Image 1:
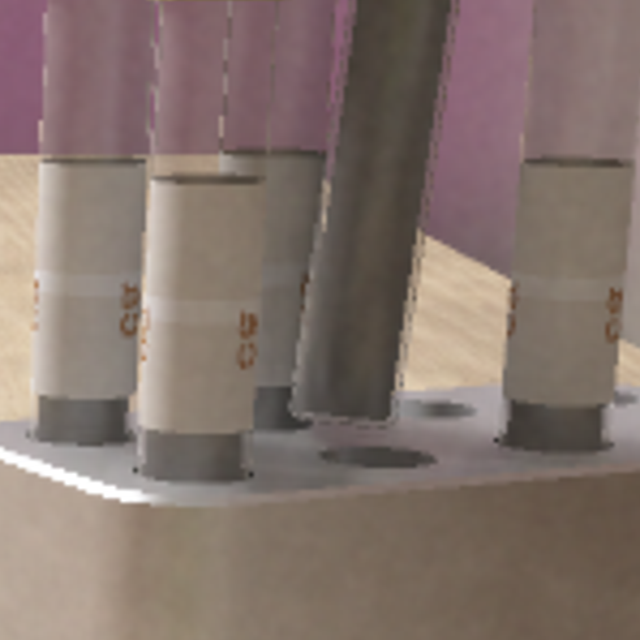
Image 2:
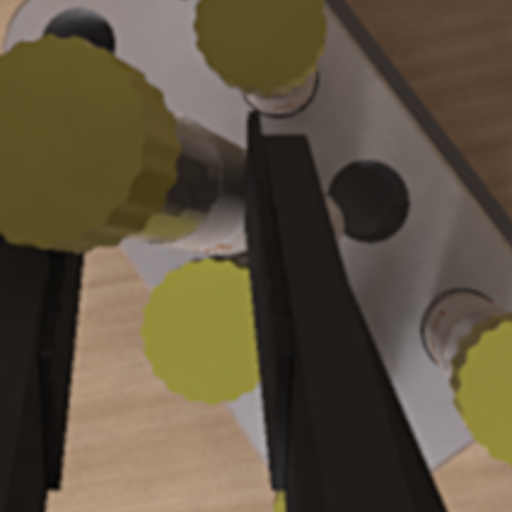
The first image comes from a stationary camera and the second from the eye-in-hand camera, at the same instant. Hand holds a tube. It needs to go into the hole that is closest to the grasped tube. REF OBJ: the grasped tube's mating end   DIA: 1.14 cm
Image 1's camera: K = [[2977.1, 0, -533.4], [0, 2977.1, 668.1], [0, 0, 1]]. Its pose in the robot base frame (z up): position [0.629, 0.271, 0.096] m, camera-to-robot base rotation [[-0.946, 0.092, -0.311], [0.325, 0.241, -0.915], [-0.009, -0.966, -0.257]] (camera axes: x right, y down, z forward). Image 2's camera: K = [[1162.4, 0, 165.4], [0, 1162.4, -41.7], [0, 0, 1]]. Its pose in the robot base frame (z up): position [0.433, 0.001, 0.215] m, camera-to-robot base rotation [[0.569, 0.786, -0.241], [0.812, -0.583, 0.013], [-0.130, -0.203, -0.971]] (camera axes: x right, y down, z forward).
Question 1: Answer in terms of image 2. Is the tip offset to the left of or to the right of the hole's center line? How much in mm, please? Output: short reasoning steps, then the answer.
Tip at (306, 227), hole at (368, 201)
Gap along the axis ≈ 1.8 mm
Pushed straight in, it lands at (306, 226)
Its miss has a component of 62.7 px to the left
Scale that way ≈ 6.78 px/mm
Offset = 62.7 / 6.78 = 9.2 mm
Answer: Left, 9.2 mm
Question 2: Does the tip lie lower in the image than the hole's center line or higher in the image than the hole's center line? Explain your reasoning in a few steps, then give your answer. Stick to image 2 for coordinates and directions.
Tip at (306, 227), hole at (368, 201)
Gap along the axis ≈ 1.8 mm
Pushed straight in, it lands at (306, 226)
Its miss has a component of 25.8 px toward the bottom of the picture
Scale that way ≈ 6.87 px/mm
Offset = 25.8 / 6.87 = 3.8 mm
Answer: Lower
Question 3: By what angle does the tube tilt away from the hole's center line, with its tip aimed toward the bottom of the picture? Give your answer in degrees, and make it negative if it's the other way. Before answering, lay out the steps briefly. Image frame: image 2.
Tip at (306, 227)
50 mm back along its center line: (226, 199)
If it were straight, that would be at (300, 236)
The difference has a component of 36.8 px toward the top of the picture
At about 9.57 px/mm, that's 36.8 / 9.57 = 3.8 mm
Its tail end leans asin(3.8 / 50) = 4° that way, so its tip points toward the bottom of the picture
Answer: 4
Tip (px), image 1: (342, 423)
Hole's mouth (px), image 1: (377, 457)
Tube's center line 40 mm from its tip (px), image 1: (396, 54)
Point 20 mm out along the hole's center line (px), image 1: (390, 269)
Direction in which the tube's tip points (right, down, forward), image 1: [-0.11, 0.99, 0.13]
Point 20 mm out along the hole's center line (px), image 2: (374, 201)
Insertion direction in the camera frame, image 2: [0.13, 0.20, 0.97]
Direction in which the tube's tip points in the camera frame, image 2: [0.28, 0.27, 0.92]
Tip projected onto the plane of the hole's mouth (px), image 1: (341, 440)
